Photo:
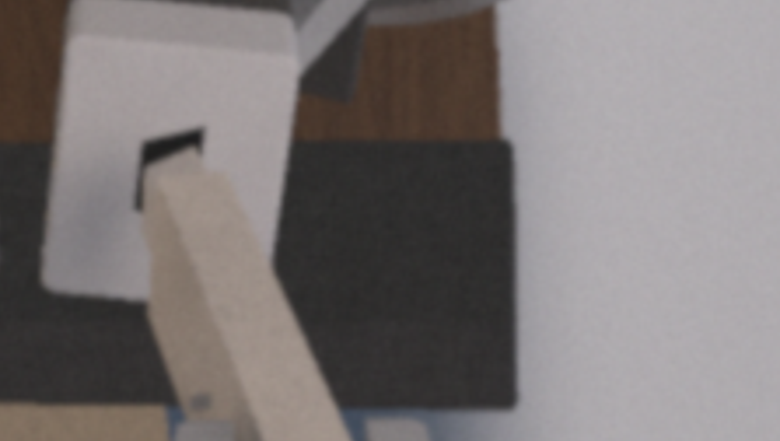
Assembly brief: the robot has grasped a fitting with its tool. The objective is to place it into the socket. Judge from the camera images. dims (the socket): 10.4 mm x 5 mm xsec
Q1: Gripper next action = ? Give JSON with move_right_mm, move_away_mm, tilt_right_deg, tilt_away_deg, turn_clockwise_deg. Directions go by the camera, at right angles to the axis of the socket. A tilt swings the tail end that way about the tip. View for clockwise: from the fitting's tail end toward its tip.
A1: {"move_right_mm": 0.1, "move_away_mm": 3.0, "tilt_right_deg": -13, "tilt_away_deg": -3, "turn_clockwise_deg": 4}
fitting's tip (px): x=167, y=195
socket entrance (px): x=168, y=178
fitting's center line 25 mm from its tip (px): x=249, y=396
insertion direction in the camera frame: [0.00, -0.37, 0.93]
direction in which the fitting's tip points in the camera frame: [-0.22, -0.40, 0.89]
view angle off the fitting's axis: 35.9 deg
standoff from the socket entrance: 7.6 mm
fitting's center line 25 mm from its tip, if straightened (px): x=167, y=388
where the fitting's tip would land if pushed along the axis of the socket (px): x=166, y=146
